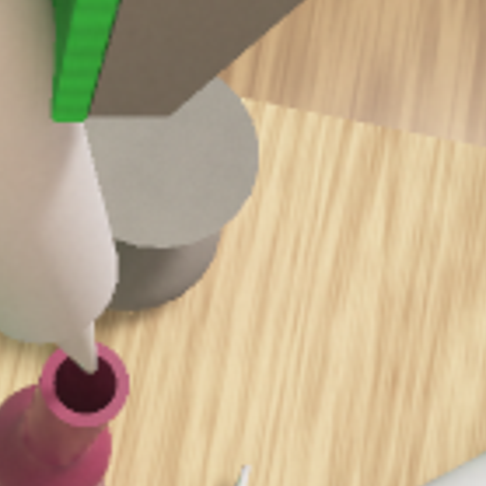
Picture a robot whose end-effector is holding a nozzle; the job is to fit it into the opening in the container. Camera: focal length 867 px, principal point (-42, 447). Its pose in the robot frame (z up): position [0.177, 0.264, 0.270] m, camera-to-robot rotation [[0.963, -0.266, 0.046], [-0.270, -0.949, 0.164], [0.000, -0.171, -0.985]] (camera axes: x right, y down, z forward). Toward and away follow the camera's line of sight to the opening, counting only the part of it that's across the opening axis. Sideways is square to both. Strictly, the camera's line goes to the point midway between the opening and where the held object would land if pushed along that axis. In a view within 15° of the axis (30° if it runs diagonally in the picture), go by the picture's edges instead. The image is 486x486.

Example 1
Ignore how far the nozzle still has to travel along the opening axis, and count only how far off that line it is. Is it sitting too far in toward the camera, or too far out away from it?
Too far out away from it
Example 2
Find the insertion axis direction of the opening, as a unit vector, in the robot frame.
[0.00, 0.00, -1.00]
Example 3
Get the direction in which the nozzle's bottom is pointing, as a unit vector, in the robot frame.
[0.26, -0.07, -0.96]
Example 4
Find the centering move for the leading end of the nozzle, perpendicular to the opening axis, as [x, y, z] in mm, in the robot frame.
[-0.4, -1.2, 0.0]
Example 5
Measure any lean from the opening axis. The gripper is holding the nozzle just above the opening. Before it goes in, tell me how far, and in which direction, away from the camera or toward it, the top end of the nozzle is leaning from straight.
8 degrees, toward the camera
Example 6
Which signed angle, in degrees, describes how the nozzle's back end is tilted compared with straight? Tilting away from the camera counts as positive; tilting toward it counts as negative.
-8°
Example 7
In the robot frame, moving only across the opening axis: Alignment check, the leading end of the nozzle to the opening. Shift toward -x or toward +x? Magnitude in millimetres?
-x, 0.4 mm
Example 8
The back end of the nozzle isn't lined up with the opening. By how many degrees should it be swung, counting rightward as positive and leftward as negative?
+13°
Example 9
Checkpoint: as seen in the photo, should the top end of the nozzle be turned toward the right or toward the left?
right
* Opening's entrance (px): (85, 383)
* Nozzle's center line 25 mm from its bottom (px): (68, 321)
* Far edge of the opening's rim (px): (100, 356)
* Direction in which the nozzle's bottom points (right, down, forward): [0.27, 0.16, 0.95]
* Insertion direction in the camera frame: [0.00, 0.17, 0.99]
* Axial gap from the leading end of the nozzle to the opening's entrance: 6.3 mm
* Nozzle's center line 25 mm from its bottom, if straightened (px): (118, 318)
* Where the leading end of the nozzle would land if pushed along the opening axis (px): (85, 376)
